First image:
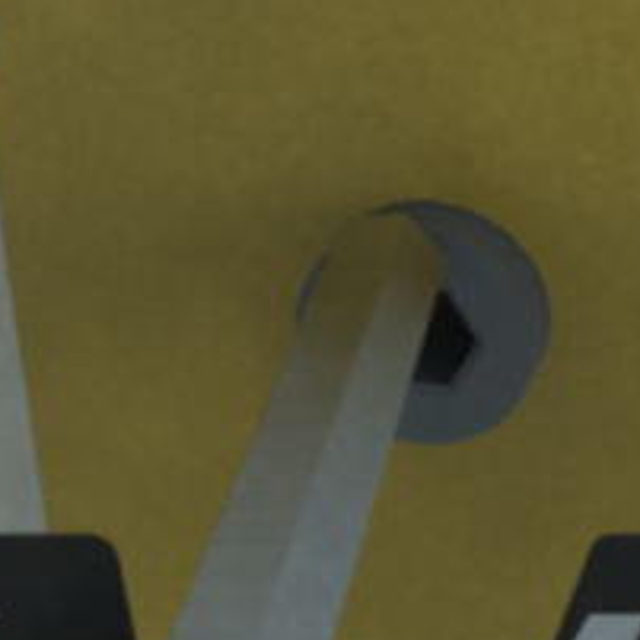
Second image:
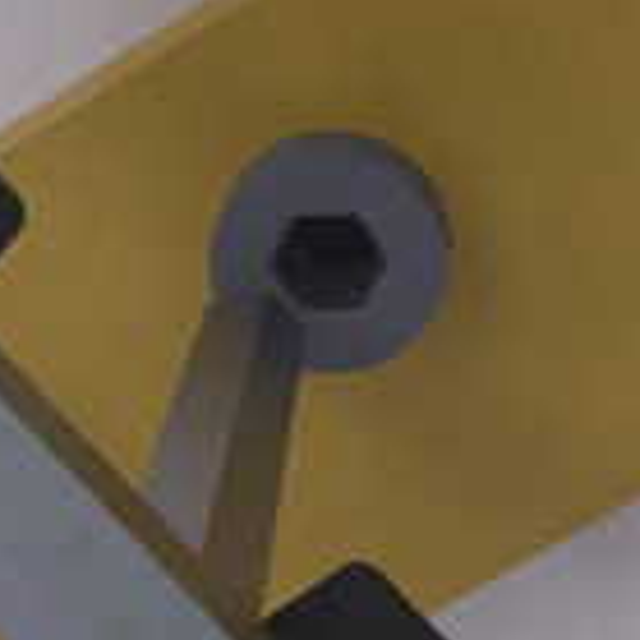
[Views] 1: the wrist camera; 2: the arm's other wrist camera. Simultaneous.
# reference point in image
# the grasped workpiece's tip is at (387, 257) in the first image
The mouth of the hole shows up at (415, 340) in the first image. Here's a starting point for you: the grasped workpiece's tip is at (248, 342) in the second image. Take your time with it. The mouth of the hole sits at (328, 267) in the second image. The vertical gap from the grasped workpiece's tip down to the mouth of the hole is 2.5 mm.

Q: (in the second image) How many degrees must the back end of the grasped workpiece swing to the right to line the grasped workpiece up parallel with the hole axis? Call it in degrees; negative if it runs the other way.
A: -1
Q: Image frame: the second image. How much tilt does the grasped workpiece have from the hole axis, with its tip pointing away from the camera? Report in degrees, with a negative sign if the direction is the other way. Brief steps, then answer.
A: If it were straight, the grasped workpiece would be seen about 26° from end-on
It's seen about 17° from end-on
Its back end leans 26 - 17 = 9° nearer to the camera, so its tip points further from the camera
So: 9
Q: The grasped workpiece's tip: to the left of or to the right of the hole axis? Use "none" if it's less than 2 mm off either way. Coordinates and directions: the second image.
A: Left
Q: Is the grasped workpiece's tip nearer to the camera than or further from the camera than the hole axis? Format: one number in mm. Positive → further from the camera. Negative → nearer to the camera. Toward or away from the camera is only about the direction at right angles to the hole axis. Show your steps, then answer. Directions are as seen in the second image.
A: The second image: tip at (248, 342), hole at (328, 267)
The first image: tip at (387, 257), hole at (415, 340)
Let g be the gap along the axis, d the offset away from the second image's camera, and s the offset to the right in the second image
s ≈ -4.0 mm
In the second image it looks 6.7 mm out along the axis: 0.4 g + 0.92 d + 0.03 s = 6.7
In the first image it looks -3.9 mm out along the axis: 0.5 g - 0.3 d + 0.82 s = -3.9
Solving: g = 2.5 mm, d = 6.3 mm
So: 6.3
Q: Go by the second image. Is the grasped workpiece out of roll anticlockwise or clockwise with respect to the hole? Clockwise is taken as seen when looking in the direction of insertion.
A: Anticlockwise
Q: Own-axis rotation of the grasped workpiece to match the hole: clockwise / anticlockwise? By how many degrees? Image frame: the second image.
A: 6 deg clockwise
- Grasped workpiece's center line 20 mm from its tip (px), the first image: (326, 426)
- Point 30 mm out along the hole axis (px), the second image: (276, 467)
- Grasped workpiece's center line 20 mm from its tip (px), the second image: (224, 432)
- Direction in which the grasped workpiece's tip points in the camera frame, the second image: [-0.14, -0.21, 0.97]
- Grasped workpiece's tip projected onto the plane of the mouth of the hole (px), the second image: (253, 328)
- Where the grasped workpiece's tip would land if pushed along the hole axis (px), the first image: (397, 243)
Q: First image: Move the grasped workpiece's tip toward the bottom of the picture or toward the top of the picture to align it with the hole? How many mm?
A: 7.5 mm down
